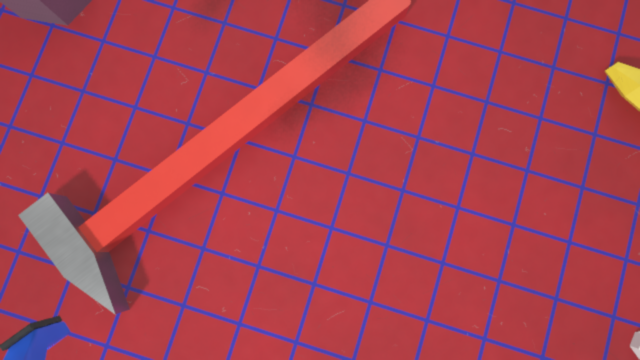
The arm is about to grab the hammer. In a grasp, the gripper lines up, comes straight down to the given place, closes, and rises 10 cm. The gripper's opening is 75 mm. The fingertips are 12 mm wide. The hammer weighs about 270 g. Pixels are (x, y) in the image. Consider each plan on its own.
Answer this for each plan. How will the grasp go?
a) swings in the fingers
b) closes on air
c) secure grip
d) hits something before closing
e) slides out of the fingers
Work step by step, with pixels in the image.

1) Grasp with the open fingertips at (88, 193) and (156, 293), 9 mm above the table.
Way in: clear.
The fingers overlap it by 7 mm from their tips.
Width at the pads: 18 mm
Once gripped, the pads press on it head-on.
Weight: about 270 g
Center of mass: (106, 224), 3 mm horizontally from the middle of where it's gripped
The pads can hold that.
Answer: c

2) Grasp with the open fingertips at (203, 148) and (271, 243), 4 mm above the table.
Way in: a finger hits the hammer at (191, 149).
Answer: d
